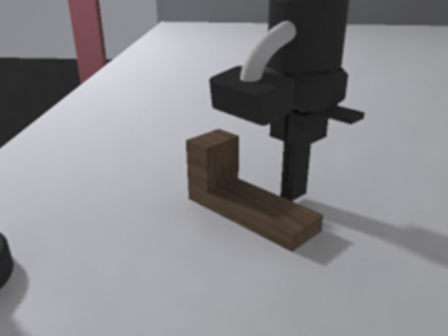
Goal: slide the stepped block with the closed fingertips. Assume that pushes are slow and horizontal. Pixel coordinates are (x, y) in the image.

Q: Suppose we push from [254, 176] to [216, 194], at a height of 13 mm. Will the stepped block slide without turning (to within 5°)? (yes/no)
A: no
